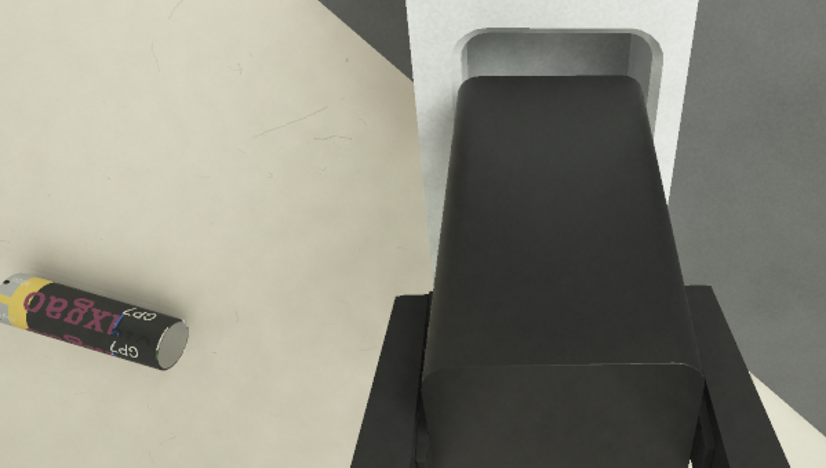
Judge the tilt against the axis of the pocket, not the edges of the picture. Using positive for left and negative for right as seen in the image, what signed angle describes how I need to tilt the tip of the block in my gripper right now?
2°
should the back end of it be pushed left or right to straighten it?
right
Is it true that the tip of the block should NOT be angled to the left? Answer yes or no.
no
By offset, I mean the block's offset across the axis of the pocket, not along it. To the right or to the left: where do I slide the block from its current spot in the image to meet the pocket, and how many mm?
To the right, 2 mm
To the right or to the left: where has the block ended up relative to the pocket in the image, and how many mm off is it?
To the left, 2 mm
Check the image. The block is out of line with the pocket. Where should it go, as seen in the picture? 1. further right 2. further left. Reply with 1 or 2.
1
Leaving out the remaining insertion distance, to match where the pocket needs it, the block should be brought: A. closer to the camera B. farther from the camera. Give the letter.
A
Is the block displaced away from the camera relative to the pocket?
Yes
